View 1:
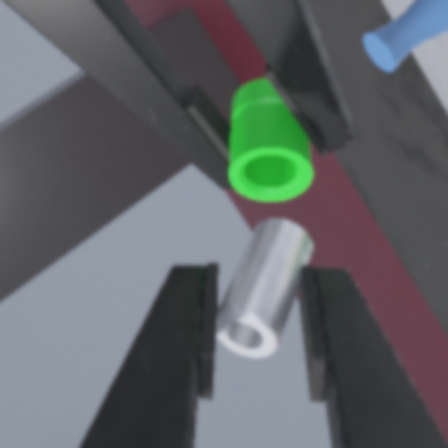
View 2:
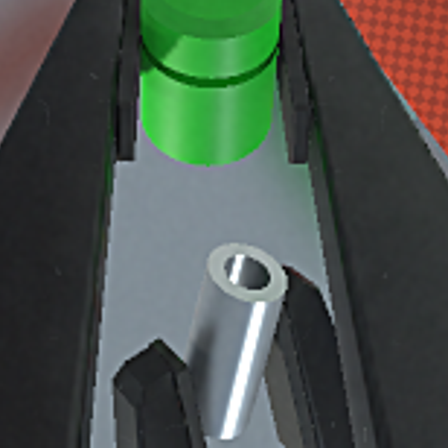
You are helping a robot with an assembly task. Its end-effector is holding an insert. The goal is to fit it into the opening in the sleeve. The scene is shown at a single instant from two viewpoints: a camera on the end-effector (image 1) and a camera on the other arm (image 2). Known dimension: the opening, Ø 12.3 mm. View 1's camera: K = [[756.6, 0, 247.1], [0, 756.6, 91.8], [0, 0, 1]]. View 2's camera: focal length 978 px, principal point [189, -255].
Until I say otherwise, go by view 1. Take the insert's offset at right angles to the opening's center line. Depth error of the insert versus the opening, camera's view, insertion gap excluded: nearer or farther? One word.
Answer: nearer
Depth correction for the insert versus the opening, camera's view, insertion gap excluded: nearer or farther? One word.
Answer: farther
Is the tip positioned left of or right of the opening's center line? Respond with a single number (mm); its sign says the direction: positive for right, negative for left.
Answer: 2.2
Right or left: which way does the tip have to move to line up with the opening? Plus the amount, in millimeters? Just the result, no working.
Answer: 2.2 mm left
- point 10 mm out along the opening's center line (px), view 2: [204, 160]
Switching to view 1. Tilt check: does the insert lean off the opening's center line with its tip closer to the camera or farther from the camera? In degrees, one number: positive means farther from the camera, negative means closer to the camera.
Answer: 9.0
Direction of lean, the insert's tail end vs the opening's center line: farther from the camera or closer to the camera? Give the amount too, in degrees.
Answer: 9.0 degrees closer
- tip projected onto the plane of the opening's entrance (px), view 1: [280, 147]
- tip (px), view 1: [282, 241]
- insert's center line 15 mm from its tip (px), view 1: [258, 300]
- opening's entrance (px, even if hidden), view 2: [206, 111]
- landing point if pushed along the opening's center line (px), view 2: [256, 154]
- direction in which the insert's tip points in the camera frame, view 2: [0.22, -0.96, -0.17]
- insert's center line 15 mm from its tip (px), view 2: [224, 359]
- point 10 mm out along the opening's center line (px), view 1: [271, 210]
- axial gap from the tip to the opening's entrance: 24.6 mm
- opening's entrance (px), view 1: [270, 175]
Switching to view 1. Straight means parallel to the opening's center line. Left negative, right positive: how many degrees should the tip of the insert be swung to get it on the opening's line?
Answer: -18.1°
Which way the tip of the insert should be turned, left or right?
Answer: It should be turned to the left.
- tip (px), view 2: [247, 272]
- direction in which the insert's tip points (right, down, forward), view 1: [0.33, -0.56, 0.76]
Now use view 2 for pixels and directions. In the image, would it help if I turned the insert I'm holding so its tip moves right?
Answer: No
